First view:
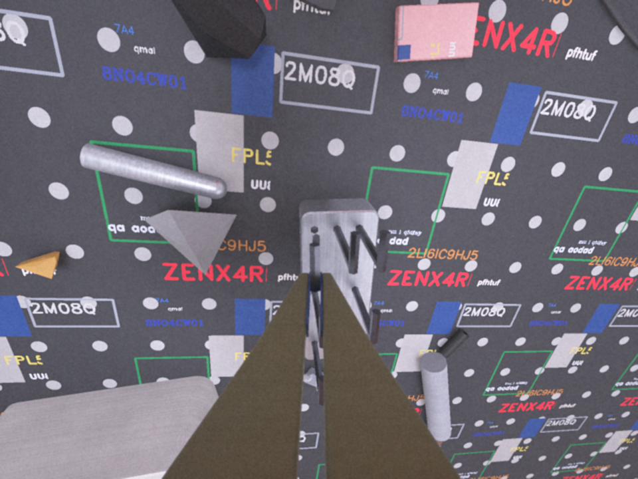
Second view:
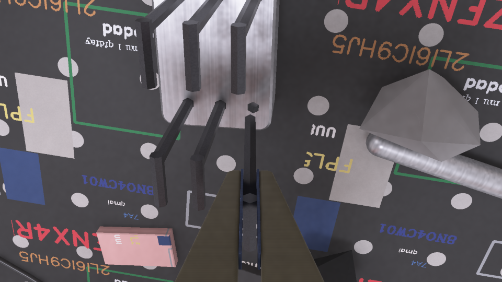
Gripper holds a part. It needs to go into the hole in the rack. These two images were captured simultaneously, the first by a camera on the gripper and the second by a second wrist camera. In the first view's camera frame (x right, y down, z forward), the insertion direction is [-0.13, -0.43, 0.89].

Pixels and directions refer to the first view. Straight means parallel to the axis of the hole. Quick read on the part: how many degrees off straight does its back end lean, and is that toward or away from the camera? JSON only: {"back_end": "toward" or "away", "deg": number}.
{"back_end": "toward", "deg": 4}
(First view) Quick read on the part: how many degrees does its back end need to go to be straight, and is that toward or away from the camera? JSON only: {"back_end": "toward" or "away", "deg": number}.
{"back_end": "away", "deg": 4}
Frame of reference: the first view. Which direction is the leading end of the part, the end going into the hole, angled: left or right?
right
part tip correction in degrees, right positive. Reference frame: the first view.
-6
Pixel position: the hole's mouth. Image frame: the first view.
(314, 229)
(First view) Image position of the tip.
(316, 237)
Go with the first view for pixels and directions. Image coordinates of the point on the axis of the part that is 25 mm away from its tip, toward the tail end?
(315, 256)
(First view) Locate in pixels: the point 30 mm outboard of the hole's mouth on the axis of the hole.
(320, 253)
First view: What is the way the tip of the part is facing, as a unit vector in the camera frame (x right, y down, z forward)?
[-0.02, -0.39, 0.92]
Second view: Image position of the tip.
(250, 119)
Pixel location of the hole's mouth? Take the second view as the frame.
(253, 107)
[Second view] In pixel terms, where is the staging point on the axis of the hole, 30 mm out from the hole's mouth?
(244, 143)
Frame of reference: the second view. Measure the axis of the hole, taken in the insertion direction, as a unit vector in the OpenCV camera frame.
[0.11, -0.49, 0.86]
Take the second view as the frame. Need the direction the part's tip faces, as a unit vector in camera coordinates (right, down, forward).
[0.00, -0.54, 0.84]
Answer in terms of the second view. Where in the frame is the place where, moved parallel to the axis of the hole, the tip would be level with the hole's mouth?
(253, 107)
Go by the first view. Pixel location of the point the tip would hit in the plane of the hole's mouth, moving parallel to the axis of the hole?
(314, 229)
